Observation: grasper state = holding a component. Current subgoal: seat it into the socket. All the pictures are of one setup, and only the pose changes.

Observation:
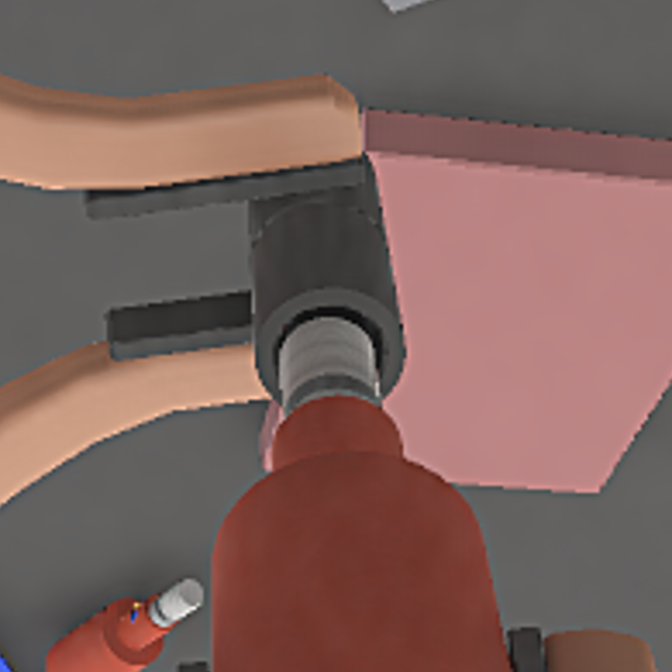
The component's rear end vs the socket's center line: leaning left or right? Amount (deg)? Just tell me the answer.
0 degrees
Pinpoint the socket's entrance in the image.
x=330, y=355
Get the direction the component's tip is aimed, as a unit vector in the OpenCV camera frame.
[-0.05, -0.53, 0.85]
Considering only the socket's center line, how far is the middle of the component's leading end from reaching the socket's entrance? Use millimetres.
0.2 mm

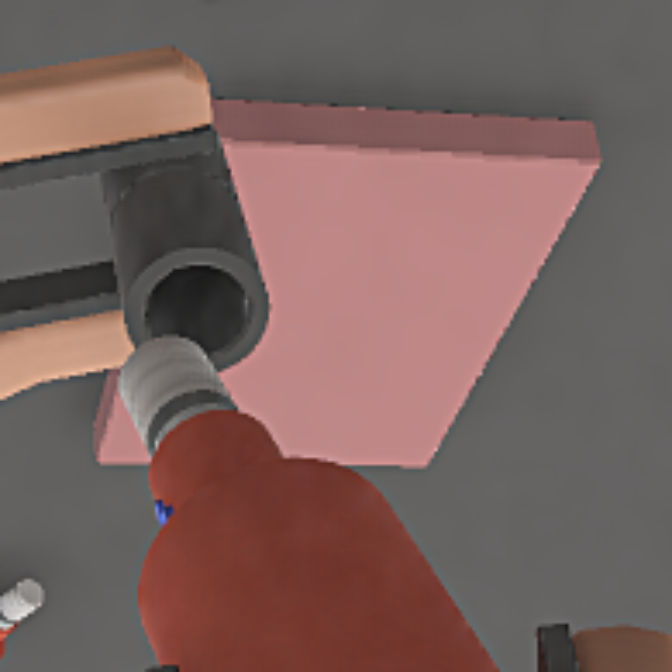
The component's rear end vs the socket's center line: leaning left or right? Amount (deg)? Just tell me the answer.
right, 9 degrees
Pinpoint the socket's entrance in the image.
x=197, y=313
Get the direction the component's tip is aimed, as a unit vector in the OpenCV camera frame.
[-0.32, -0.49, 0.81]
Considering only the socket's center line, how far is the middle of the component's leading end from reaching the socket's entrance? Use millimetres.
8.5 mm
